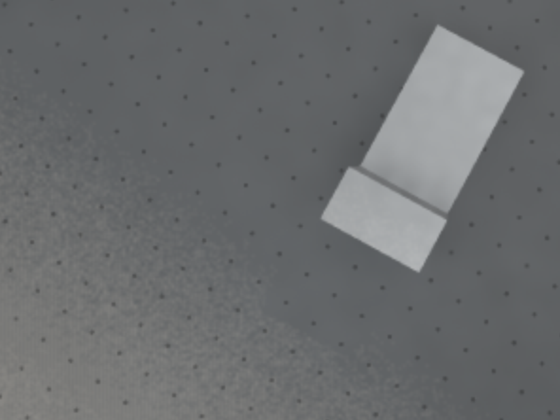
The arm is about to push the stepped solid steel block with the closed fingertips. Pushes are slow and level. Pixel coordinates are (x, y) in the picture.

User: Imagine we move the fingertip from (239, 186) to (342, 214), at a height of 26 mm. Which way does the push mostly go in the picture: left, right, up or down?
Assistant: right

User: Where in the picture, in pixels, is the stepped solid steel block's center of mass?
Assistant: (411, 174)

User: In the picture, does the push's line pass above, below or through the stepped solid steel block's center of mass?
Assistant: Below it

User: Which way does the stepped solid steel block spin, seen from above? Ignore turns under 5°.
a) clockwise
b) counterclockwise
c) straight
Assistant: b
